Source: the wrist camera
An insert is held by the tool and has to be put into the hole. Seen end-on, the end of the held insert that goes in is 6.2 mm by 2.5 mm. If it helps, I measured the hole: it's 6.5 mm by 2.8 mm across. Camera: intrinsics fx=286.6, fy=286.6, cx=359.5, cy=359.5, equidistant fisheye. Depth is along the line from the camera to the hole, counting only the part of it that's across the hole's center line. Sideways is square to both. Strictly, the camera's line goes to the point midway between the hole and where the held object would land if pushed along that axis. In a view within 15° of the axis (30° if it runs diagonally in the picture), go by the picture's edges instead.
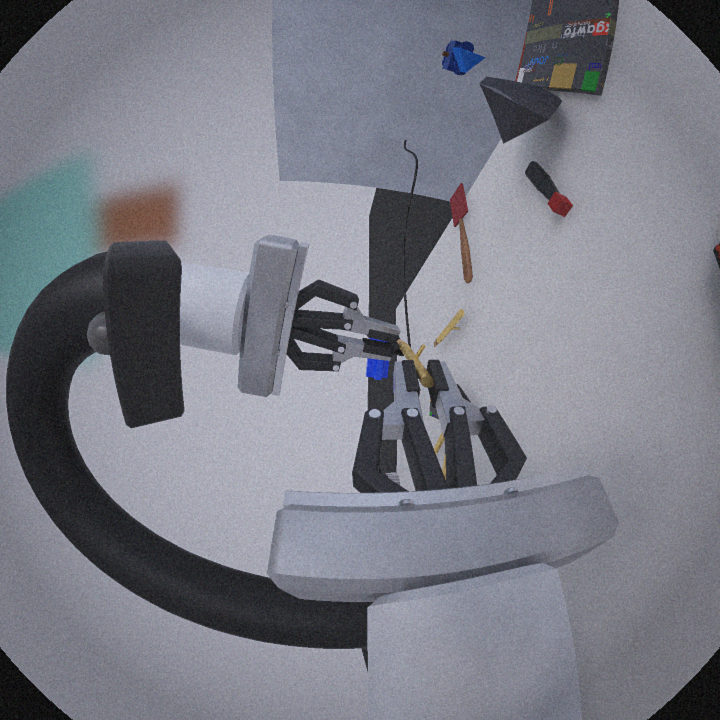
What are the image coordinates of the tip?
[401, 341]

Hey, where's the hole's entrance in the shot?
[398, 352]

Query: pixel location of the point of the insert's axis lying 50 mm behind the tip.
[418, 368]

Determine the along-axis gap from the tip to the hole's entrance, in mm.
0 mm

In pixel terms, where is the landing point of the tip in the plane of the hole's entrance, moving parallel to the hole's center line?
[400, 341]

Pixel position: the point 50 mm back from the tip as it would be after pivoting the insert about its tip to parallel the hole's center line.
[419, 382]

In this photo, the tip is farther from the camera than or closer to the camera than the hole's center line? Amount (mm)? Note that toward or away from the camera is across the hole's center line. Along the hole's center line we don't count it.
Closer, 7 mm

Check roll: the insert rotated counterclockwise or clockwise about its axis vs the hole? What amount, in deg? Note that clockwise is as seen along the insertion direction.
Can't tell exactly from this view: probably between 18° clockwise and 12° counterclockwise. A closer look or another angle would help.

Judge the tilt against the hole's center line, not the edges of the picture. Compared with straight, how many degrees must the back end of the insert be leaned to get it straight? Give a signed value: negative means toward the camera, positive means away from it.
+9°

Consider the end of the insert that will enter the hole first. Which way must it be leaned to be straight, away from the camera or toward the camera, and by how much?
Toward the camera, 9°
